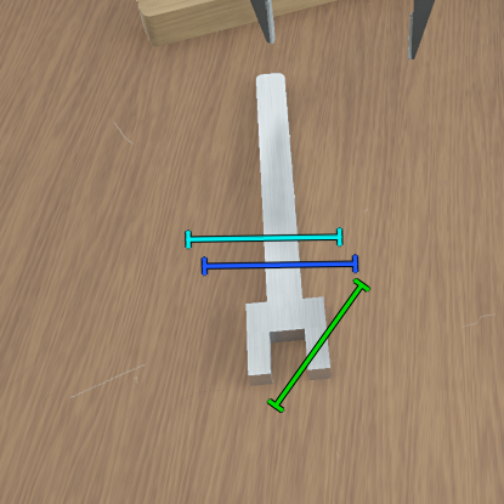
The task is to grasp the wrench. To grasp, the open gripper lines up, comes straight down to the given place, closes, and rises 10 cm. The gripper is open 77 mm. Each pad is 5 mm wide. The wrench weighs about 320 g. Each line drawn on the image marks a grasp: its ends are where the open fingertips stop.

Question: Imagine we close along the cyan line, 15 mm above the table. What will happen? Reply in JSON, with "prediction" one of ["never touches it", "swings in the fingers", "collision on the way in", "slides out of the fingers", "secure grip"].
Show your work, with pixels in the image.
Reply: Open fingertips: (188, 239) and (339, 237)
Way in: clear.
Between the pads: nothing. They close 5 mm short of it.
Answer: {"prediction": "never touches it"}
